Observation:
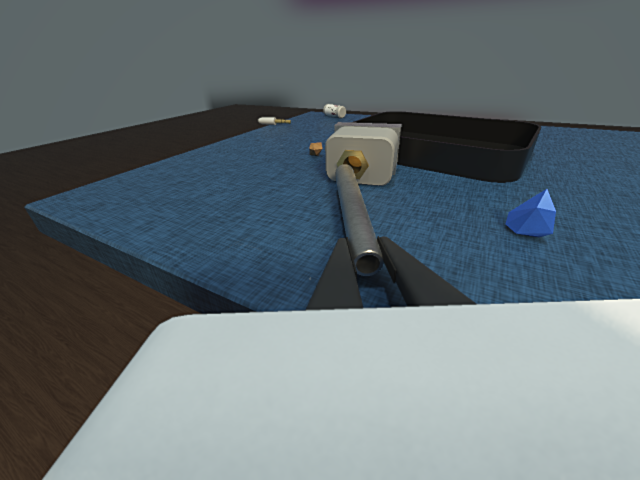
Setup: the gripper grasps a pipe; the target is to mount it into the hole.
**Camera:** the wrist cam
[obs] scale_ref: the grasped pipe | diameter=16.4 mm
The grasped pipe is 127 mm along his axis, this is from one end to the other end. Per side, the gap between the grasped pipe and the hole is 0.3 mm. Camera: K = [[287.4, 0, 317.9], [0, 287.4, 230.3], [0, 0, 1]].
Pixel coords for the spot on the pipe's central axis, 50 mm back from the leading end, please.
(350, 197)
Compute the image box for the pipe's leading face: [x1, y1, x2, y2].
[335, 164, 353, 182]
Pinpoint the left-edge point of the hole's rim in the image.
(343, 164)
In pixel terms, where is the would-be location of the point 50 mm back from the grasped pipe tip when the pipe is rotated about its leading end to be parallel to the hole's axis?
(328, 196)
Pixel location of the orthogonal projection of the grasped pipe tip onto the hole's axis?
(349, 169)
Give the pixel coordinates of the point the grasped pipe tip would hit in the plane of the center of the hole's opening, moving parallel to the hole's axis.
(347, 168)
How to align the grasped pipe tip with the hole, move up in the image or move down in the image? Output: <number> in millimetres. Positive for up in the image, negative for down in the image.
3.7
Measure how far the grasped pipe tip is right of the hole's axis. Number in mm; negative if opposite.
-4.1
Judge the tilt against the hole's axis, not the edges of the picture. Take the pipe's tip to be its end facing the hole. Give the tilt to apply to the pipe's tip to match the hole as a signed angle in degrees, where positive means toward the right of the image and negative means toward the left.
+19°
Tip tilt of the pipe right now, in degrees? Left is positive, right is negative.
+19°
